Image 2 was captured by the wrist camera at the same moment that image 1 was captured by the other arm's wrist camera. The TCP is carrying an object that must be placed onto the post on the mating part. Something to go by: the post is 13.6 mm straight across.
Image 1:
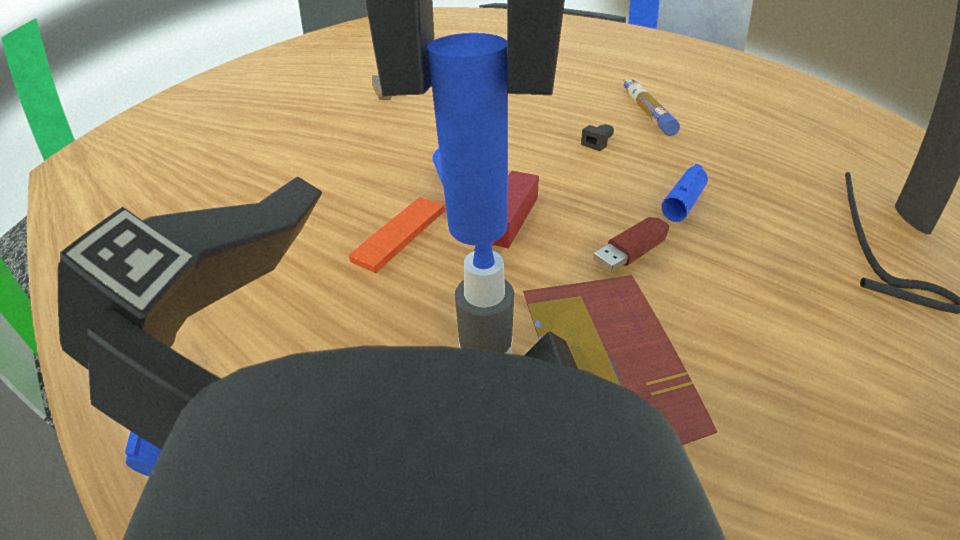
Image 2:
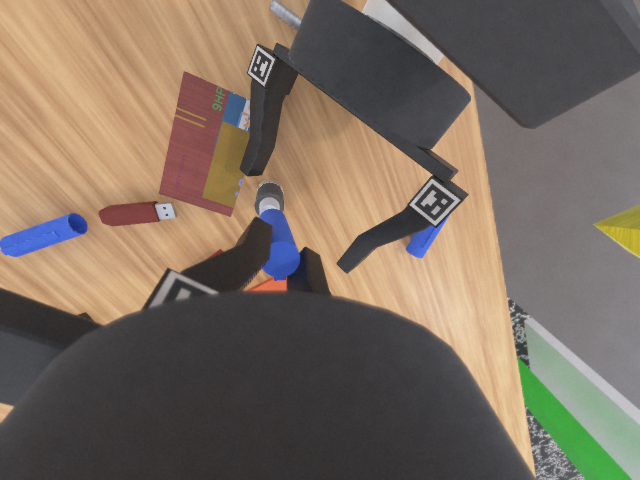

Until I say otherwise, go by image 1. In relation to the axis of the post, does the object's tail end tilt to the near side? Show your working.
Leading end at [477, 225]
50 mm back along its center line: [468, 51]
If it were straight, that would be at [471, 44]
The difference has a component of 5.4 px to the near side
At about 0.88 px/mm, that's 5.4 / 0.88 = 6.1 mm
Its tail end leans asin(6.1 / 50) = 7° that way, so its leading end points to the far side
Answer: yes

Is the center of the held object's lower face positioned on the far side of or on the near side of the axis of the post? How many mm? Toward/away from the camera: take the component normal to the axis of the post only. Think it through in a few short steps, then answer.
Image 1: leading end at [477, 225], post at [483, 239]
Image 2: leading end at [272, 222], post at [268, 219]
Let g be the gap along the axis, d the offset away from image 1's camera, and s the offset to the right in image 1
s ≈ -1.4 mm
In image 1 it looks 4.0 mm out along the axis: 0.79 g + 0.61 d = 4.0
In image 2 it looks 1.4 mm out along the axis: 0.39 g + 0.84 d - 0.39 s = 1.4
Solving: g = 6.7 mm, d = -2.1 mm
Answer: near side, 2.1 mm

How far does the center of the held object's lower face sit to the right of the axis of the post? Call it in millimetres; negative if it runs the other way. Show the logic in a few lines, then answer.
Leading end at [477, 225], post at [483, 239]
Gap along the axis ≈ 6.6 mm
Pushed straight on, it lands at [478, 243]
Its miss has a component of 4.9 px left
Scale that way ≈ 3.43 px/mm
Offset = 4.9 / 3.43 = 1.4 mm
Answer: -1.4

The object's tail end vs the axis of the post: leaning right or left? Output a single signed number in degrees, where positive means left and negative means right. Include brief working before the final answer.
Leading end at [477, 225]
50 mm back along its center line: [468, 51]
If it were straight, that would be at [471, 44]
The difference has a component of 3.8 px left
At about 4.69 px/mm, that's 3.8 / 4.69 = 0.8 mm
Its tail end leans asin(0.8 / 50) = 1° that way, so its leading end points right
Answer: 1
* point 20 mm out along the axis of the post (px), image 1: [481, 179]
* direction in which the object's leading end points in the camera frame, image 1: [0.04, 0.65, 0.76]
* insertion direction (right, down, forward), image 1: [0.02, 0.74, 0.67]
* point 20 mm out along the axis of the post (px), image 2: [268, 233]
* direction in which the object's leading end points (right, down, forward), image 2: [-0.20, -0.35, 0.91]
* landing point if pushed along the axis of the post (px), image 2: [272, 217]
